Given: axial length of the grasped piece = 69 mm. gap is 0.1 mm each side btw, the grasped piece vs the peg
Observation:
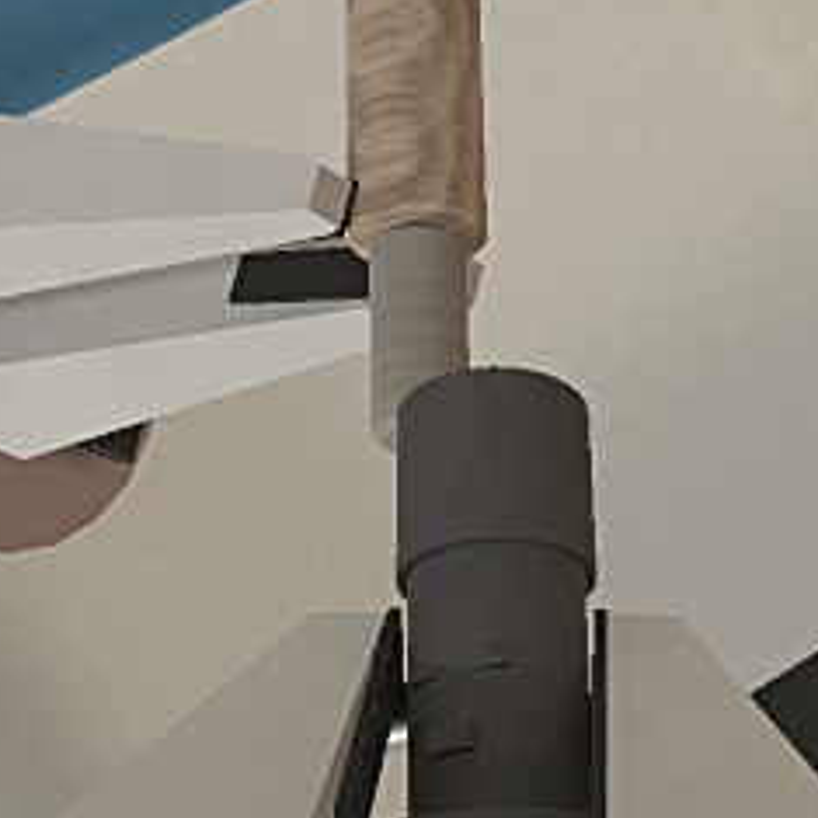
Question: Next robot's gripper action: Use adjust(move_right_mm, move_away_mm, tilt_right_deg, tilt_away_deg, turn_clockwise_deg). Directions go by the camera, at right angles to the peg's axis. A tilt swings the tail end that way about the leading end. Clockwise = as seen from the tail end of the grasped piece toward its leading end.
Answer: adjust(-6.3, 30.8, 1, 6, 0)
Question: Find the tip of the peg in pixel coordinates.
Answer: (421, 442)
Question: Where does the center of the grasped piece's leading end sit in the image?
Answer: (492, 413)
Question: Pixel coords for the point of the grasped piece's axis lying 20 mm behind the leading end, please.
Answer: (498, 645)
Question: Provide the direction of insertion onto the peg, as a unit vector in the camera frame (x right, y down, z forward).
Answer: [-0.04, -0.92, 0.39]
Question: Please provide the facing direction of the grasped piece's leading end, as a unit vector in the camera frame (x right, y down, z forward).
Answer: [-0.03, -0.88, 0.48]
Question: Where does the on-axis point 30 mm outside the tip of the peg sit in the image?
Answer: (427, 749)
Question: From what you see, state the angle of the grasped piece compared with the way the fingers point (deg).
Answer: 44
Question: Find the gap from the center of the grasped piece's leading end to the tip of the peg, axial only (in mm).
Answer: 10.8
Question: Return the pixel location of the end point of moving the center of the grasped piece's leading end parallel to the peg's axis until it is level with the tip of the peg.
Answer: (488, 292)
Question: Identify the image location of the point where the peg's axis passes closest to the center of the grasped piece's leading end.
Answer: (423, 548)
